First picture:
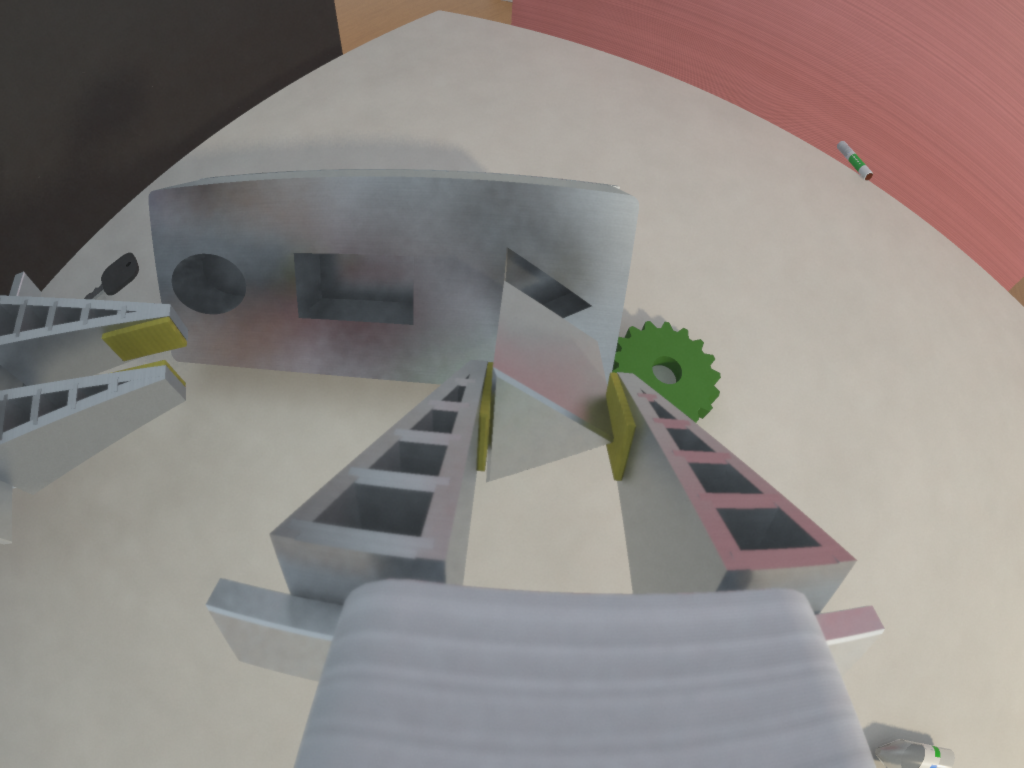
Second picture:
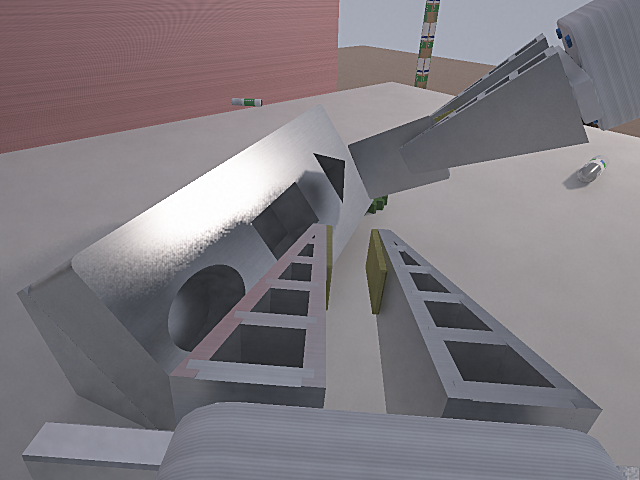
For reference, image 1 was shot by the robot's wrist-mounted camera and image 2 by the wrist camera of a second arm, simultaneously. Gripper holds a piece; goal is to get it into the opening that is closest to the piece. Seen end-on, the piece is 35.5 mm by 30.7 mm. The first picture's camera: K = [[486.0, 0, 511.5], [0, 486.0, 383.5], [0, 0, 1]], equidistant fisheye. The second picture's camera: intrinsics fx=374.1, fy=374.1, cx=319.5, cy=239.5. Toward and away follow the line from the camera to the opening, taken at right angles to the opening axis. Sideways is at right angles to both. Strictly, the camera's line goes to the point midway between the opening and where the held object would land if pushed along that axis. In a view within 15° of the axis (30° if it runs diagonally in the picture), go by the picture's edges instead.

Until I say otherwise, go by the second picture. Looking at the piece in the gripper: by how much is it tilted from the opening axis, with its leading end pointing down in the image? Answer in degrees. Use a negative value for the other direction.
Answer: -7
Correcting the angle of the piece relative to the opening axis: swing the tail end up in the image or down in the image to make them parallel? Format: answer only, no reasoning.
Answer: Up
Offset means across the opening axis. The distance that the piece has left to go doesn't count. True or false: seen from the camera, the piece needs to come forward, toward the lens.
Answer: True
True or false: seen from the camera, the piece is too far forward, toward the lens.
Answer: False
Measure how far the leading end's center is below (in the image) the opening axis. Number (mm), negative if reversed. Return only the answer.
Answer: 4.8
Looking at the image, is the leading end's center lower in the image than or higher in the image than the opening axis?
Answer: Lower
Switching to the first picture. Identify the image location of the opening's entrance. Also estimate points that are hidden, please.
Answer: (533, 300)
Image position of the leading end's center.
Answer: (533, 334)
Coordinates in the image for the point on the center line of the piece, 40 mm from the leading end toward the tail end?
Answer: (532, 413)
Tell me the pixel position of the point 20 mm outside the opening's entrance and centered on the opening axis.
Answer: (533, 320)
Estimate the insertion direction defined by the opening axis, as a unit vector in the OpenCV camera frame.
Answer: [0.03, -0.47, 0.88]
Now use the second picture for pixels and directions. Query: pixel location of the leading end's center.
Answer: (363, 167)
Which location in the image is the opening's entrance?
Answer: (334, 172)
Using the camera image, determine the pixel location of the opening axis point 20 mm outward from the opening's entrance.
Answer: (360, 159)
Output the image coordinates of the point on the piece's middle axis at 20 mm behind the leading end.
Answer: (393, 157)
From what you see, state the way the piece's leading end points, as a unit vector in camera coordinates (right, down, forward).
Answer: [-0.83, 0.18, 0.53]
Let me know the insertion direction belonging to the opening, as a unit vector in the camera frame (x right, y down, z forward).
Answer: [-0.77, 0.28, 0.57]
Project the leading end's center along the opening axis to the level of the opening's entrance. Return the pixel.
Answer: (338, 178)
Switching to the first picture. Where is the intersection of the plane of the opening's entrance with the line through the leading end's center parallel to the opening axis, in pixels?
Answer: (532, 313)
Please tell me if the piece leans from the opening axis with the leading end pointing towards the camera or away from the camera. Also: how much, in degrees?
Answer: Towards, 7 degrees
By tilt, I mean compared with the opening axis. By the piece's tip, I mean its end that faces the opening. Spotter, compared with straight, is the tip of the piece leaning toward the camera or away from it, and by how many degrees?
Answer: Toward the camera, 7°
